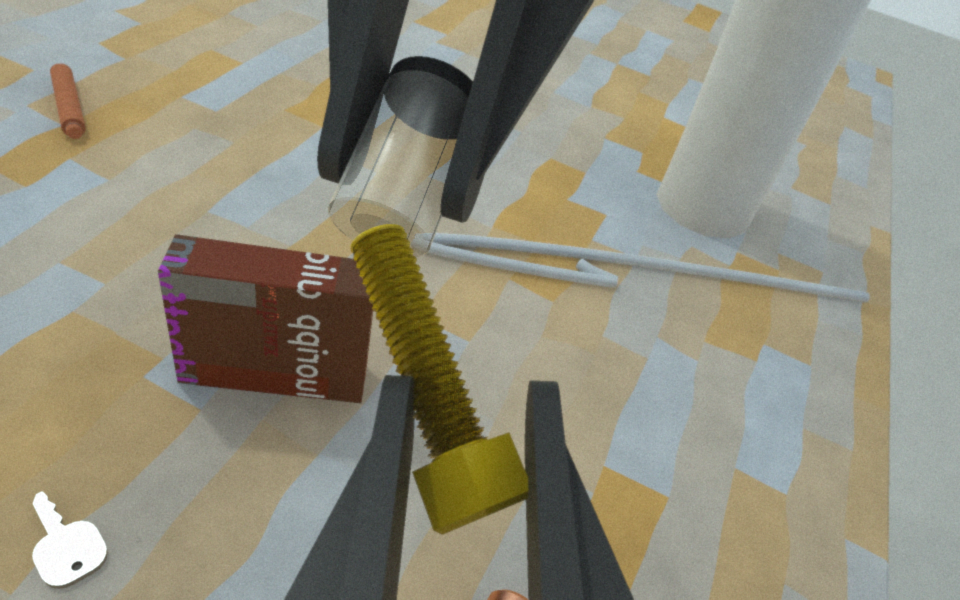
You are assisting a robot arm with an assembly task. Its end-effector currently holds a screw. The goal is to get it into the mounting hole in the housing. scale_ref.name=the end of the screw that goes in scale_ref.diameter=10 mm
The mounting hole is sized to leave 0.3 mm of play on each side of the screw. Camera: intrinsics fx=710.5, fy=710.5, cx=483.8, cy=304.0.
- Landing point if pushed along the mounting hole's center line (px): (383, 223)
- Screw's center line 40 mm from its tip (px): (463, 461)
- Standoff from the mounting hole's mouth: 3 mm
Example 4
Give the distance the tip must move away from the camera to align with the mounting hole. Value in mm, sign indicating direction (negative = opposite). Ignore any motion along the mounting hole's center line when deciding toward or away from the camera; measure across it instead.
4
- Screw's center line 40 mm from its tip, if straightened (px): (281, 465)
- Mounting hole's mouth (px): (378, 230)
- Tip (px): (377, 237)
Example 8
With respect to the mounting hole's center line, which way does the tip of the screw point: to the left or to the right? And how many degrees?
Left, 39°
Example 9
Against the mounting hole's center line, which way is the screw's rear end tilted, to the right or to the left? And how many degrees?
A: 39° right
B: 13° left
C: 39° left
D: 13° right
A
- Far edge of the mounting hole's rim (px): (373, 242)
